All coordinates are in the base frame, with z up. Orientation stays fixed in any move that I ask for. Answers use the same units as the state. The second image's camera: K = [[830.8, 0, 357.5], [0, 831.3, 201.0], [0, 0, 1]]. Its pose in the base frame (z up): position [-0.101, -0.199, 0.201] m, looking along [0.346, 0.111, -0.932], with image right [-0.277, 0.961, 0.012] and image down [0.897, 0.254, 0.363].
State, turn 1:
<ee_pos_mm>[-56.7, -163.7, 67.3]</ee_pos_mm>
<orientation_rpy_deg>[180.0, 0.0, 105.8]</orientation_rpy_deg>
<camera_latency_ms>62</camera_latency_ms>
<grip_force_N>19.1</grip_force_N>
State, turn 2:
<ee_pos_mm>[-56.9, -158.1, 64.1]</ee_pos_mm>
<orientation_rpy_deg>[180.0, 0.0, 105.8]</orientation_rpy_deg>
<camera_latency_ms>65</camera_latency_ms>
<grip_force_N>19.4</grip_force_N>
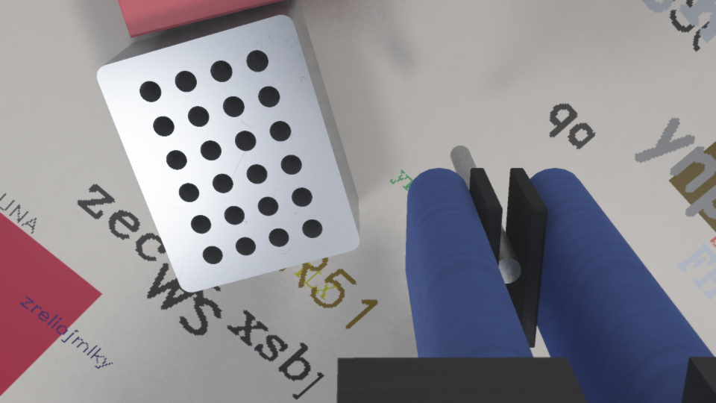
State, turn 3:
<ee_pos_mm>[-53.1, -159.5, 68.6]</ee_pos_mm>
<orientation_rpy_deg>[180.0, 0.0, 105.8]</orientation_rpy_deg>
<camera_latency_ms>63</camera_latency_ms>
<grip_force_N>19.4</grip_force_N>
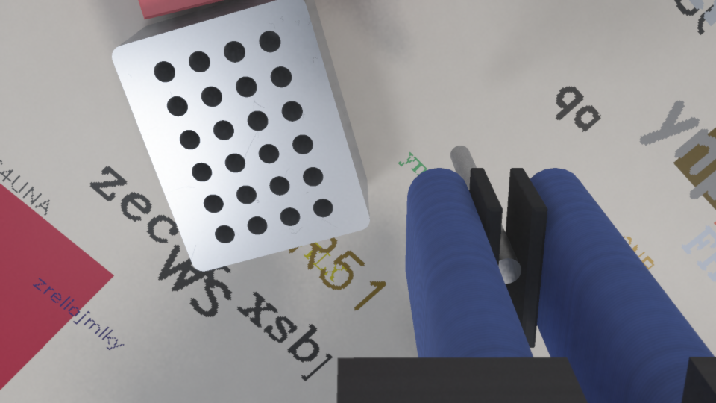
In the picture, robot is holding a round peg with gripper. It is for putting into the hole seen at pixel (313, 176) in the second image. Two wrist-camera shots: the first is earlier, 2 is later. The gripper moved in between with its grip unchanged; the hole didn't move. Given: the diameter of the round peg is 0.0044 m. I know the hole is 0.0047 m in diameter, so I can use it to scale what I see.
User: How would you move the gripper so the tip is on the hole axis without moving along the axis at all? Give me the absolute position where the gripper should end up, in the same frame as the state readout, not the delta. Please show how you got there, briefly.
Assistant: Now at [-53.1, -159.5, 68.6]
Move by [15.6, -30.0, 0.0]
x: -53.1 + 15.6 = -37.5
y: -159.5 - 30.0 = -189.5
z: 68.6 + 0.0 = 68.6
=> [-37.5, -189.5, 68.6]
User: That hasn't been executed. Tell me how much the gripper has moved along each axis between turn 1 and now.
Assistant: [3.6, 4.2, 1.3]
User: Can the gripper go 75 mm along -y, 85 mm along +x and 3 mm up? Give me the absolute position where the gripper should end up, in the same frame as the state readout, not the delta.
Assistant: [31.9, -234.5, 71.6]
